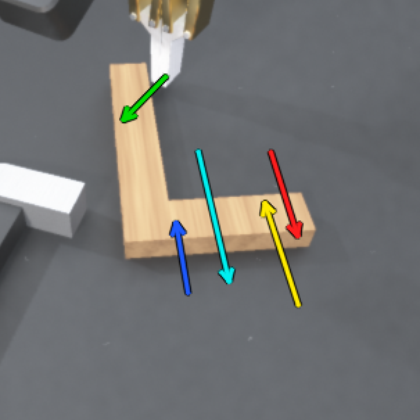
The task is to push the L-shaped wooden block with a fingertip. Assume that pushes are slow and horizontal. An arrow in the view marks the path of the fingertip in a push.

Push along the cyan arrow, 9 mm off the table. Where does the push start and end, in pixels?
From [198, 151] to [229, 281]

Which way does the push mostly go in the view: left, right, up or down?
down

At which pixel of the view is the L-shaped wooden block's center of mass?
[167, 169]

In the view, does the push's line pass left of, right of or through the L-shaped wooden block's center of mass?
Right of it

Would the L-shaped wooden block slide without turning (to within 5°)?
No
